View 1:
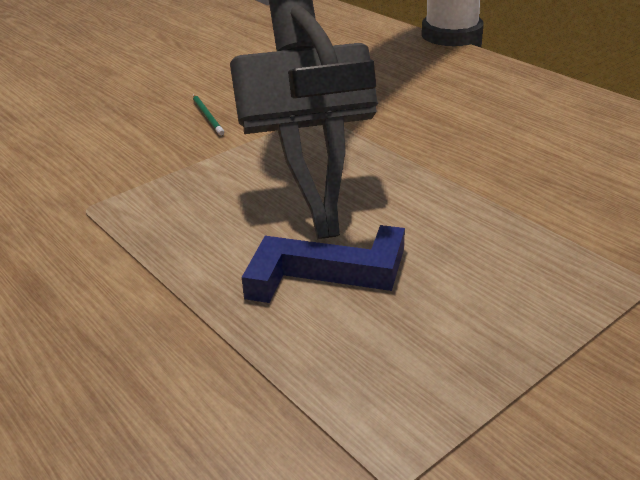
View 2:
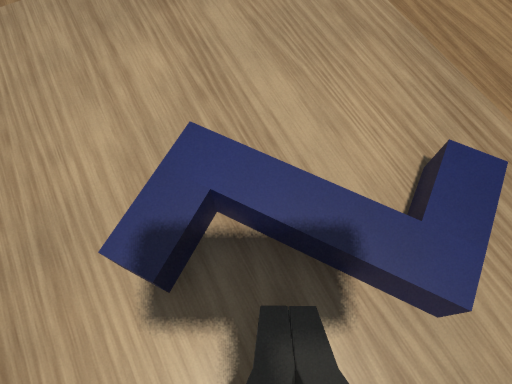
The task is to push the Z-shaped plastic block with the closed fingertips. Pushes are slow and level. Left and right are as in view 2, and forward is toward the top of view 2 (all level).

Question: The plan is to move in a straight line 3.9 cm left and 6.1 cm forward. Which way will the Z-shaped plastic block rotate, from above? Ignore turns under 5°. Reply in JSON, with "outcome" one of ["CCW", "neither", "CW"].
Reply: {"outcome": "CW"}
